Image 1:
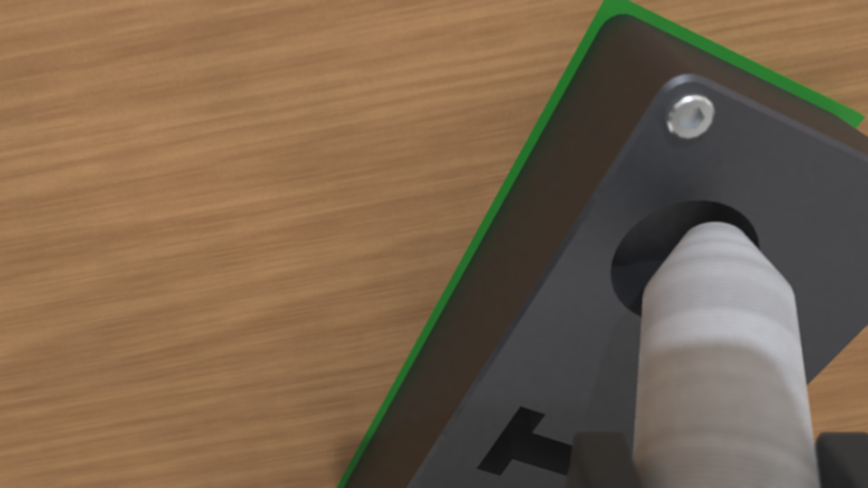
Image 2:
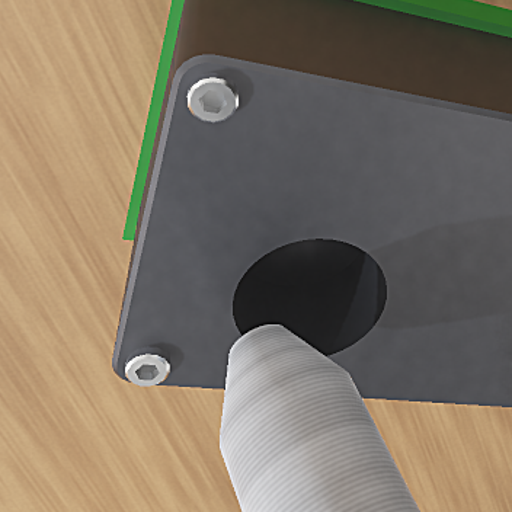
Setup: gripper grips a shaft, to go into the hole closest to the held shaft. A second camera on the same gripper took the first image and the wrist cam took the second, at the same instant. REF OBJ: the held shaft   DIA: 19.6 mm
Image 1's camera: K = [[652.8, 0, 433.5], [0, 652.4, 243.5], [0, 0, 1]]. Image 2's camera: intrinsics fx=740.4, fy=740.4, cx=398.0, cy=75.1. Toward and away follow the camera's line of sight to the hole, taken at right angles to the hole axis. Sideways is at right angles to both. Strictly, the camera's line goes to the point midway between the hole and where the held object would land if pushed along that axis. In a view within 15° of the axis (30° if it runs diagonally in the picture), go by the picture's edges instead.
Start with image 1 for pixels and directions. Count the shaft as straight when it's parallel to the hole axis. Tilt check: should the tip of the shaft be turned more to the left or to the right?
left
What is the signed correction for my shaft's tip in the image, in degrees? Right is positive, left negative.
-22°
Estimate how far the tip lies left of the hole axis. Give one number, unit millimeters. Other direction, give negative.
-6
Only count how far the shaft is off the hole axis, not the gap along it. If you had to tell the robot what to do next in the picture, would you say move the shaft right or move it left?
I'd say move it left.
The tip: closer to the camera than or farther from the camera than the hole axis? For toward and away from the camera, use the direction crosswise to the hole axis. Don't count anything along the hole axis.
Closer
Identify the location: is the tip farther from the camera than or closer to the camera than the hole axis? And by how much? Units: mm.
Closer, 7 mm
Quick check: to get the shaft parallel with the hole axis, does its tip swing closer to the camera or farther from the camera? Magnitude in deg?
Farther, 4 deg
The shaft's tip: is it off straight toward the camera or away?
Toward, by 4°.
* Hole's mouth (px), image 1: [684, 265]
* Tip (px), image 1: [714, 243]
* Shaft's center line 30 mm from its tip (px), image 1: [719, 417]
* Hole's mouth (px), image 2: [311, 301]
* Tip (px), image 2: [258, 344]
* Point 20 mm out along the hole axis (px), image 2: [326, 403]
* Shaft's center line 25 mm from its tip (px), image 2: [327, 504]
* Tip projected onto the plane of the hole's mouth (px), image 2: [256, 311]
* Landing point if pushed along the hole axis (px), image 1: [697, 220]
